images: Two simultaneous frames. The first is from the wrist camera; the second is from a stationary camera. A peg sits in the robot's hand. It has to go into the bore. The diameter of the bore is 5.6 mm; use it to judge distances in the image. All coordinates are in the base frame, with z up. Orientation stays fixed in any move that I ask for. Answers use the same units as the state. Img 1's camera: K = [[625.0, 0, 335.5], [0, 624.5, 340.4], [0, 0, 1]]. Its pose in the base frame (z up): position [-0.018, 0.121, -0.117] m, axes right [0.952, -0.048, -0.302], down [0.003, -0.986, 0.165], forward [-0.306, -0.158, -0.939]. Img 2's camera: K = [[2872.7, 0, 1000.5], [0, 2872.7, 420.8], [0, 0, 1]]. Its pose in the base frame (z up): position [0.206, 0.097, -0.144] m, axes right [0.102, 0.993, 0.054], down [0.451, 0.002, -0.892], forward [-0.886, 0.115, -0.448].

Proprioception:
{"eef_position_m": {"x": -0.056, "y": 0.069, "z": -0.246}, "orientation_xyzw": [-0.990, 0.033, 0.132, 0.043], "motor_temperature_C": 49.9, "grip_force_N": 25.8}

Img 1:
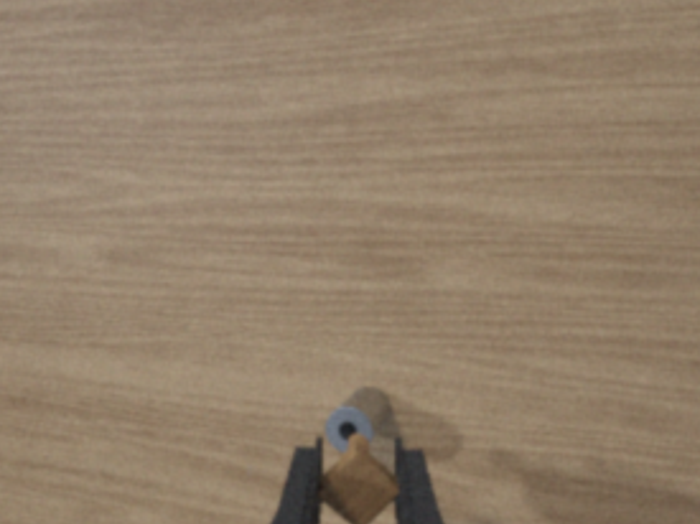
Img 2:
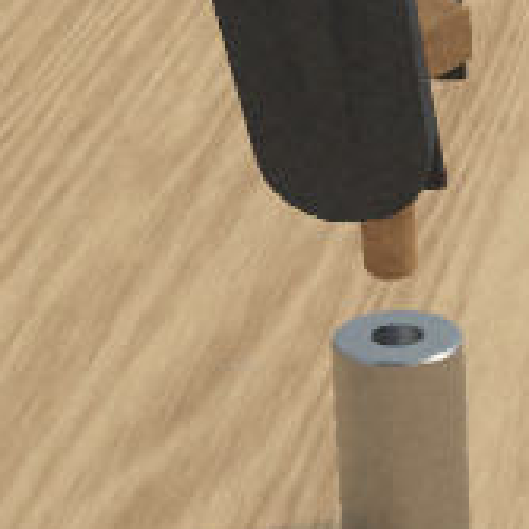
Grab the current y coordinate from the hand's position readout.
0.069
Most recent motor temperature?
49.9 C
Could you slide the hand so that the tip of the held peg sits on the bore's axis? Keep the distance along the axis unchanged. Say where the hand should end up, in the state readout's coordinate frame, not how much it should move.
{"x": -0.062, "y": 0.069, "z": -0.246}
